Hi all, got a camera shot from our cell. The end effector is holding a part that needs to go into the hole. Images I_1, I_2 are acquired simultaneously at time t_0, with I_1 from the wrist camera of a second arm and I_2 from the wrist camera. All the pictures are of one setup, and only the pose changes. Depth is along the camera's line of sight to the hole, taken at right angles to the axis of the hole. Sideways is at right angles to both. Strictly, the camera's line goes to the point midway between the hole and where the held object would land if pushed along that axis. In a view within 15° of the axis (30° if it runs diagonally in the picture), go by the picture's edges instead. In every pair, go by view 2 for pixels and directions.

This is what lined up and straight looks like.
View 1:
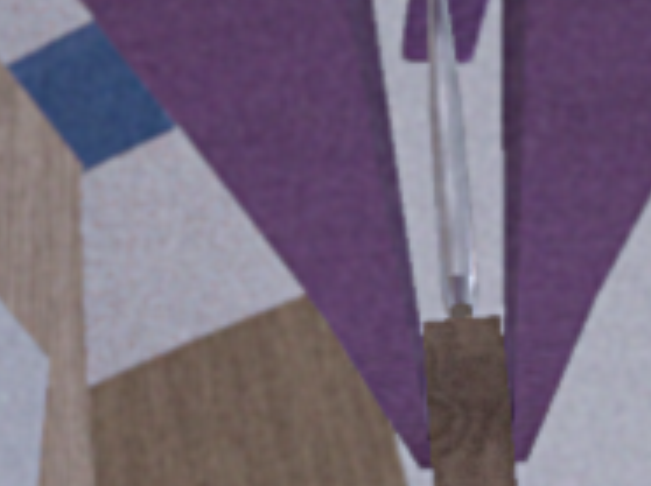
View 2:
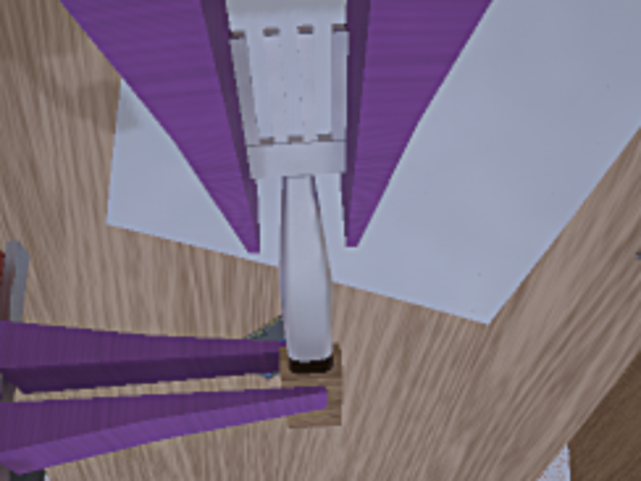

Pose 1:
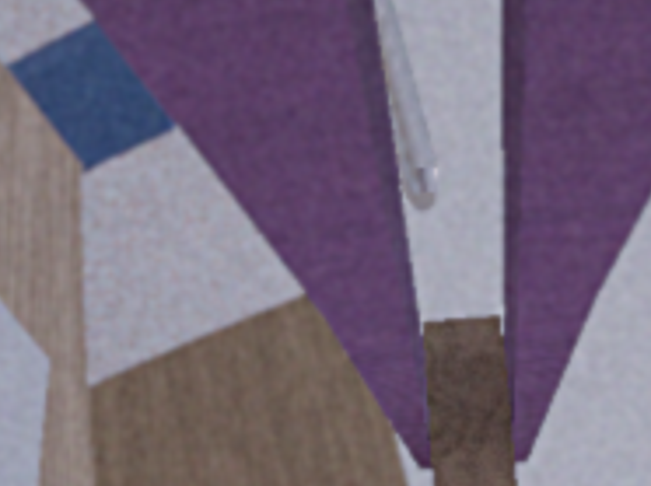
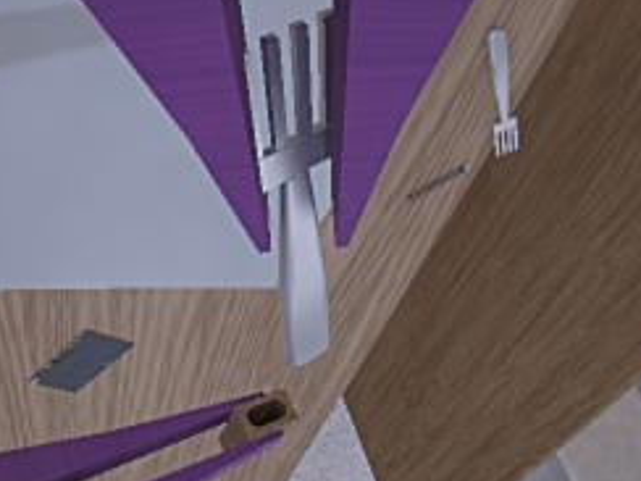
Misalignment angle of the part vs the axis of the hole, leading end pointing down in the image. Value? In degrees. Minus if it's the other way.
3
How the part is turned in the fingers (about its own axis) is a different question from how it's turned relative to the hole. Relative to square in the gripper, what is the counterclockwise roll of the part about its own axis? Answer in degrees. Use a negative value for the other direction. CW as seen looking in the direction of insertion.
29
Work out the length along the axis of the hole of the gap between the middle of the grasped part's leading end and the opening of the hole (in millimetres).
38.1 mm

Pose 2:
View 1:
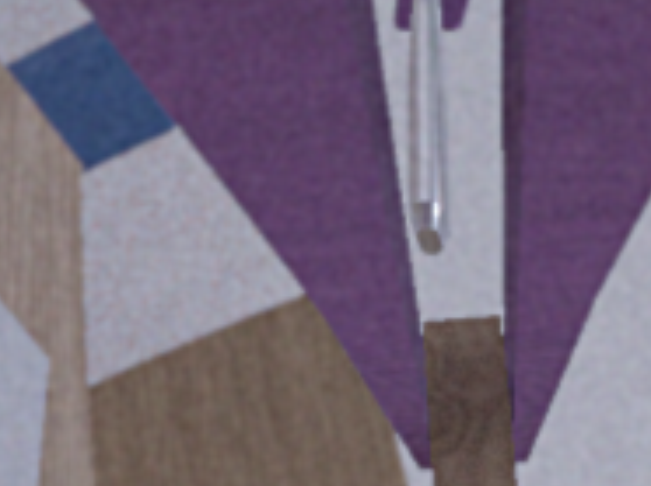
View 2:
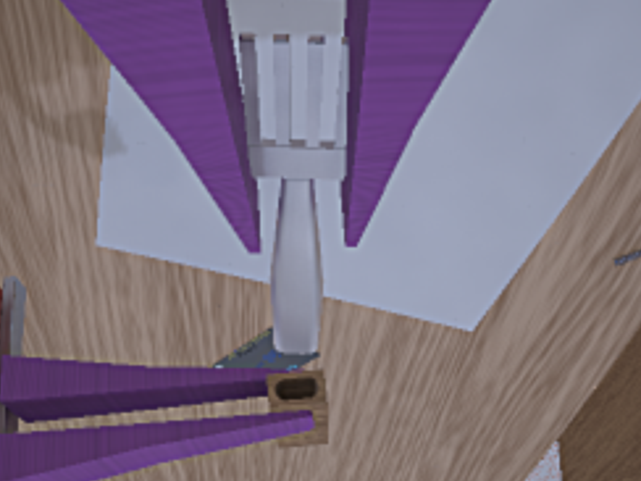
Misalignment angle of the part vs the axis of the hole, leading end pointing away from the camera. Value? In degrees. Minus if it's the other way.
2
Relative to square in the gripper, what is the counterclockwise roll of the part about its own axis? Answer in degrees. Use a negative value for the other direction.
-6
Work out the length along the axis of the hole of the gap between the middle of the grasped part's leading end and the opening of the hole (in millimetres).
22.9 mm

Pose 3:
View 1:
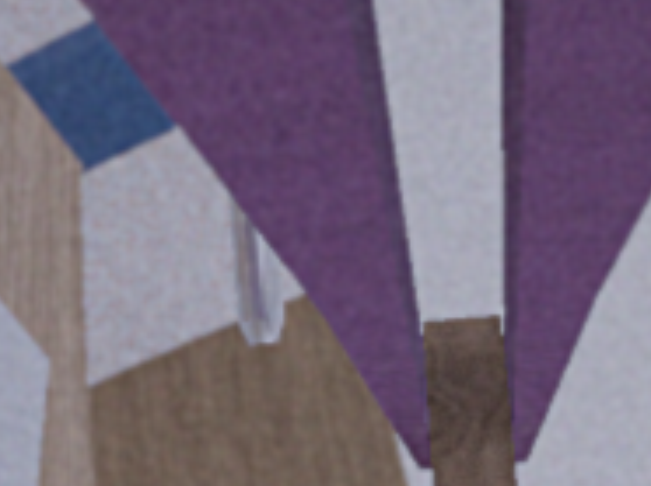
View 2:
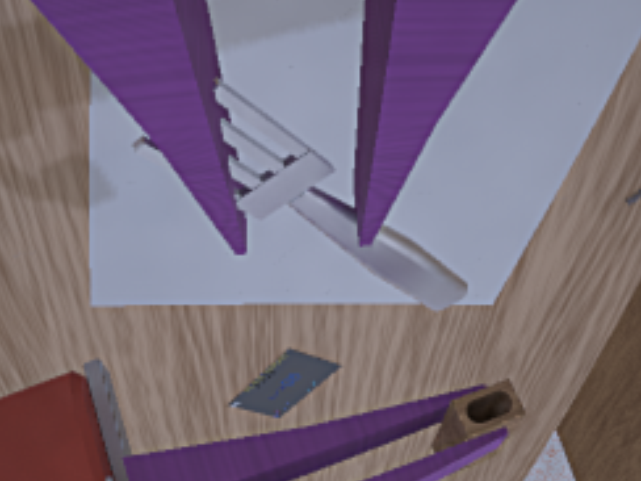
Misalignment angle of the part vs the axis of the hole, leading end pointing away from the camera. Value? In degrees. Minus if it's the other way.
24
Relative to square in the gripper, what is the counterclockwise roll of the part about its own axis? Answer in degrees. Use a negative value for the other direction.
18
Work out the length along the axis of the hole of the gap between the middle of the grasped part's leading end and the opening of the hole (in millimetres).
6.0 mm
